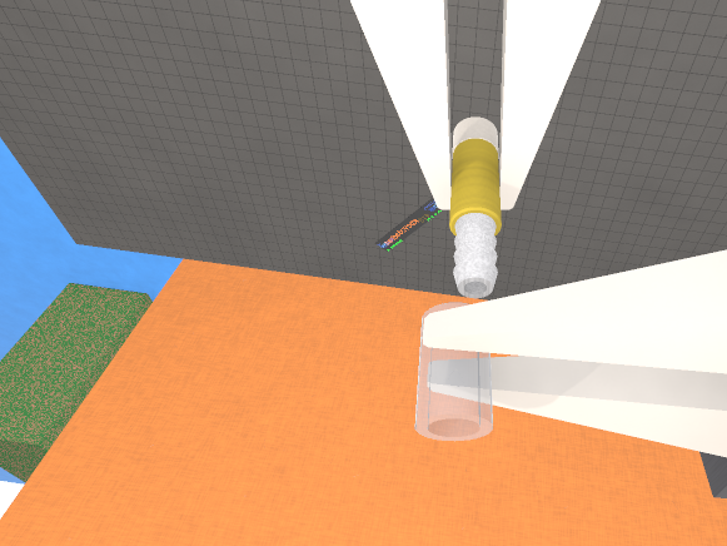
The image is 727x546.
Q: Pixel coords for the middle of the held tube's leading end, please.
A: (455, 319)

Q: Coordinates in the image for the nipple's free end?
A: (475, 288)

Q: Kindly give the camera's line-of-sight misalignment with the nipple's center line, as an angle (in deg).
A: 55

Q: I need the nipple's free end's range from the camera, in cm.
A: 11.9 cm

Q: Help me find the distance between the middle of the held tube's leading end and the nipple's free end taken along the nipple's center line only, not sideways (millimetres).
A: 2

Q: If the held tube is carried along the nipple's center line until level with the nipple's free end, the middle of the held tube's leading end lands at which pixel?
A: (455, 311)

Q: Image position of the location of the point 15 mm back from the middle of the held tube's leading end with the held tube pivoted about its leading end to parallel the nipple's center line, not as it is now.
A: (453, 378)

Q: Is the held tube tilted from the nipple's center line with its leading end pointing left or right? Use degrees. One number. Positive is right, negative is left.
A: -1

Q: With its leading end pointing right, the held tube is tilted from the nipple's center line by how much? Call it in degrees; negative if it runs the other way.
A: -1

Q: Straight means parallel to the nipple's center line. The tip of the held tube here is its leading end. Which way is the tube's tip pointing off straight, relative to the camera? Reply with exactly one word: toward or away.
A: toward

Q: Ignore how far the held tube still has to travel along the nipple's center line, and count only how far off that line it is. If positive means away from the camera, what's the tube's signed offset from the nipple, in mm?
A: +10 mm

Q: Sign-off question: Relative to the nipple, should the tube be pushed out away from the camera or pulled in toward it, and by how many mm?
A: In toward the camera, 10 mm
